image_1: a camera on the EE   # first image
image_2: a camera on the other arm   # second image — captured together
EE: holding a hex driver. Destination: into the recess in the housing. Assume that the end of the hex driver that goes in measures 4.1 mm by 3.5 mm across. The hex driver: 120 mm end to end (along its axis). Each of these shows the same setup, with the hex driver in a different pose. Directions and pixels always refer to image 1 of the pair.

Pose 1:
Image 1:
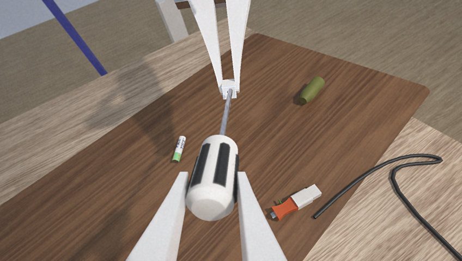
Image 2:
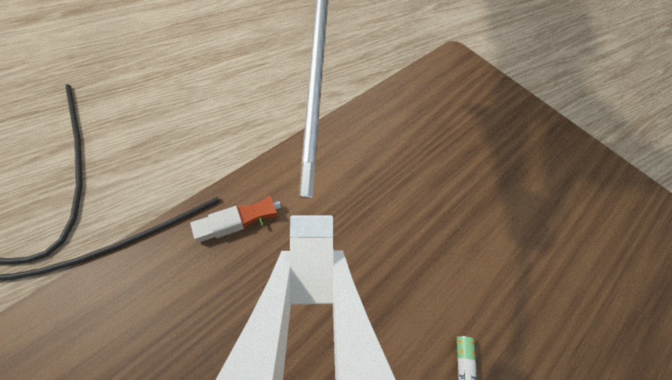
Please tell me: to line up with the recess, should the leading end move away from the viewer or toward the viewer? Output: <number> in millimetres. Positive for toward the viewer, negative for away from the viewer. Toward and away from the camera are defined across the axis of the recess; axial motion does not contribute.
-4.3
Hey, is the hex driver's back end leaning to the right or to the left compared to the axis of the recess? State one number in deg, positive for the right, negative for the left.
-3.9
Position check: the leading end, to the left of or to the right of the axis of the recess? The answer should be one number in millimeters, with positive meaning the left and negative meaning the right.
-1.2
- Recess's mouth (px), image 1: (229, 93)
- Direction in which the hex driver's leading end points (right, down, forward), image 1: [0.07, -0.54, 0.84]

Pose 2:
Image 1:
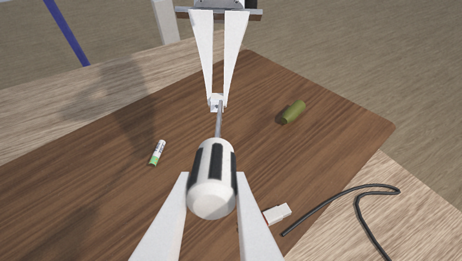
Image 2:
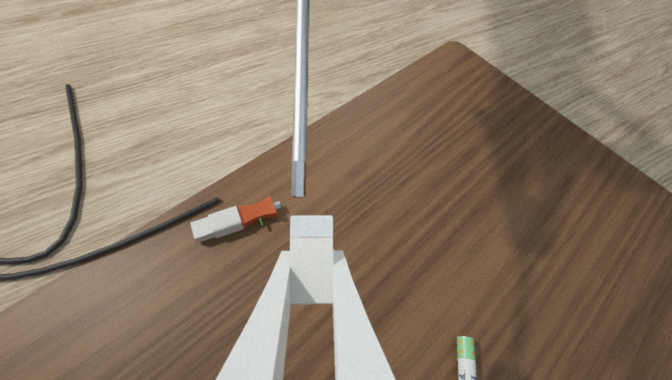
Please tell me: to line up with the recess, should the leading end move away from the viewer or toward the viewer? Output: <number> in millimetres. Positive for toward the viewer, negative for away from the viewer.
-7.0
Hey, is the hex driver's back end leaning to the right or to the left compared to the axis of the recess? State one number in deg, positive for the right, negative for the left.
-0.9
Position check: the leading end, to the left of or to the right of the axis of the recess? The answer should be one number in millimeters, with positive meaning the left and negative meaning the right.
-3.2
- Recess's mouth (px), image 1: (216, 106)
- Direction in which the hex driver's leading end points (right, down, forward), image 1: [-0.01, -0.45, 0.89]
